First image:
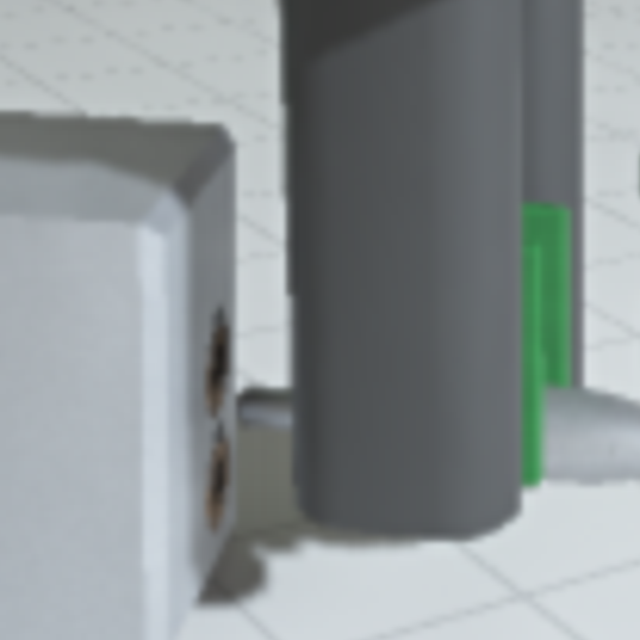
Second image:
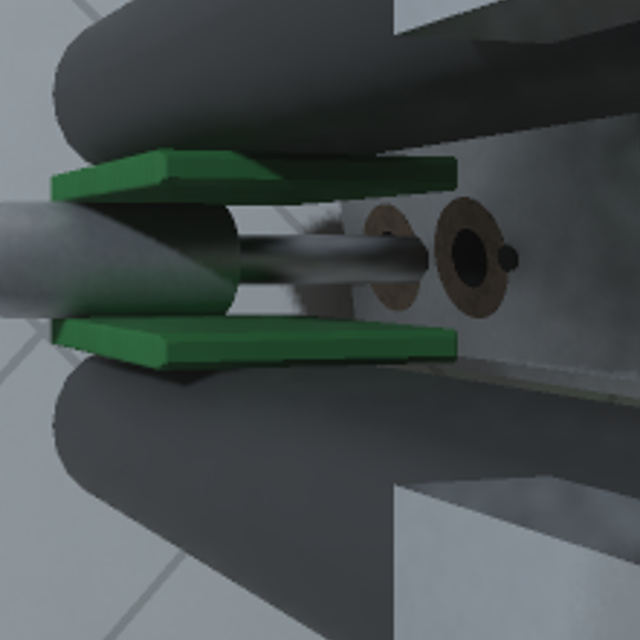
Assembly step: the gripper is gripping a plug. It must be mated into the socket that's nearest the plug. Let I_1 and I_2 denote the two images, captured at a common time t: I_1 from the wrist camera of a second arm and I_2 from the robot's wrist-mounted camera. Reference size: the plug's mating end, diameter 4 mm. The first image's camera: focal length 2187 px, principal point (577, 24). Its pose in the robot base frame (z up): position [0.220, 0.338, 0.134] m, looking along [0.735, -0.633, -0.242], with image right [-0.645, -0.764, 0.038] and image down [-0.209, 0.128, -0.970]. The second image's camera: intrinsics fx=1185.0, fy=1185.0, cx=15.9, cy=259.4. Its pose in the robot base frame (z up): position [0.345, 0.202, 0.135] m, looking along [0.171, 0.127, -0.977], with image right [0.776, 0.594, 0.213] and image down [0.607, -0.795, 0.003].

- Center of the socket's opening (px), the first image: (217, 366)
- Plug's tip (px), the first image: (240, 404)
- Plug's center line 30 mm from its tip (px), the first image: (544, 433)
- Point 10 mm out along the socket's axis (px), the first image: (321, 373)
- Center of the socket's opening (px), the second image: (469, 257)
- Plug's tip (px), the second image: (419, 259)
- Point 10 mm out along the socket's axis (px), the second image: (355, 276)
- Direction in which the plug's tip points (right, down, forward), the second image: [0.97, 0.00, 0.25]
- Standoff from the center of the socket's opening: 2 mm
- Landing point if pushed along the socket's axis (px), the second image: (443, 256)
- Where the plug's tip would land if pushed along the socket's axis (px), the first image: (217, 403)

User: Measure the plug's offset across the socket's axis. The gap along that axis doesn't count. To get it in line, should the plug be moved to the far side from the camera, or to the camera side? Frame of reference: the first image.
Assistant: To the camera side, 1 mm.

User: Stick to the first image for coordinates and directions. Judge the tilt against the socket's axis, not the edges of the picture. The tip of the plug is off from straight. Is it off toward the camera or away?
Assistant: away
